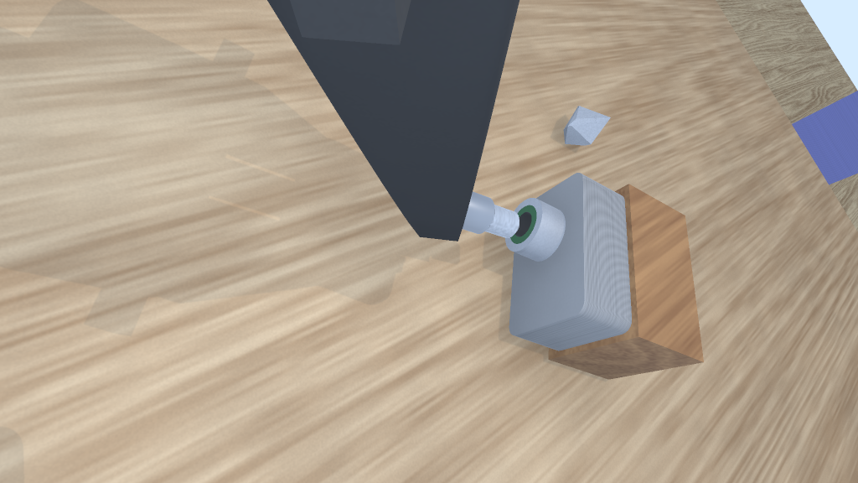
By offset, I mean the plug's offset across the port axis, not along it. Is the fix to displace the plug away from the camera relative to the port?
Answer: Yes
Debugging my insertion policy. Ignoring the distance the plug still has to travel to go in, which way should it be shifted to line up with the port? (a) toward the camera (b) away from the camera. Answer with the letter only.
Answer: b
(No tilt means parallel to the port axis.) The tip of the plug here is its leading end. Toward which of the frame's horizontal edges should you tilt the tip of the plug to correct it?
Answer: Toward the bottom edge
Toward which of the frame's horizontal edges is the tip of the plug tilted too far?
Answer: Toward the top edge
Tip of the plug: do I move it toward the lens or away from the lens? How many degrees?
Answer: Toward the lens, 7°
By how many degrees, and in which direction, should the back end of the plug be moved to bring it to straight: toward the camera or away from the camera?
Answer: 7°, away from the camera
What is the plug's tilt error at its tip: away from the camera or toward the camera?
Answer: The tip is off by 7° away from the camera.
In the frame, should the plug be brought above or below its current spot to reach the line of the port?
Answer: Above
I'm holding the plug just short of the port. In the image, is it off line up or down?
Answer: down
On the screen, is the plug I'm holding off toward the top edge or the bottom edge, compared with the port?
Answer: bottom
